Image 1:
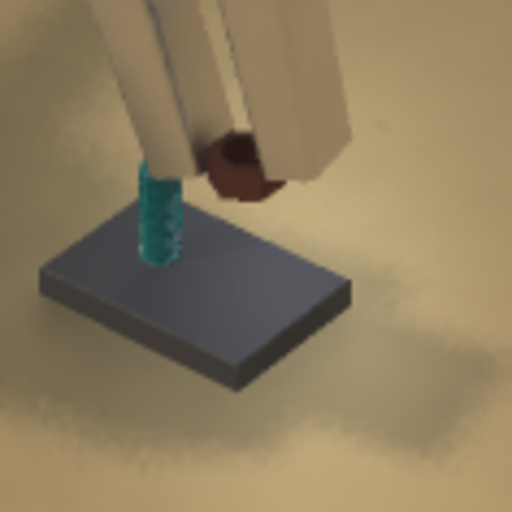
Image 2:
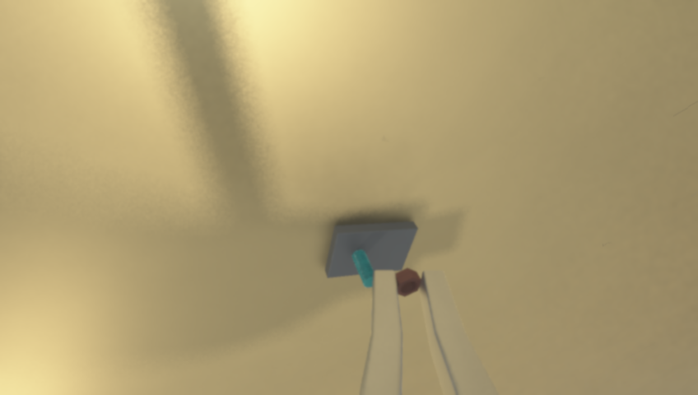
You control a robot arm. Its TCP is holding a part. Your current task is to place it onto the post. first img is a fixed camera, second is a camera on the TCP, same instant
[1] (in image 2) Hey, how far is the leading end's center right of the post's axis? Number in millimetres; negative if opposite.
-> 12

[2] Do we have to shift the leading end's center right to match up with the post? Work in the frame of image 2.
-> no

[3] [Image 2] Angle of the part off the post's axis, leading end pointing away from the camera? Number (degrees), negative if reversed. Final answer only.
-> 0
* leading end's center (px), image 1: [245, 182]
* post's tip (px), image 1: [160, 165]
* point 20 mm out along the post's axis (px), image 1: [161, 44]
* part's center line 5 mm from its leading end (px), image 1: [246, 152]
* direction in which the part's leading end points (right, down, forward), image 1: [0.02, 0.76, 0.65]
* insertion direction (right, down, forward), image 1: [0.02, 0.76, 0.65]
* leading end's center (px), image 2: [403, 277]
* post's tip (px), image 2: [370, 282]
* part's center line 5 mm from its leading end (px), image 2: [408, 287]
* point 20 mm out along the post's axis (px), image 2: [390, 327]
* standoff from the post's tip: 1 mm
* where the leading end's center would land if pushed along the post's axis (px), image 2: [402, 274]
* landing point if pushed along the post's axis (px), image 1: [245, 190]
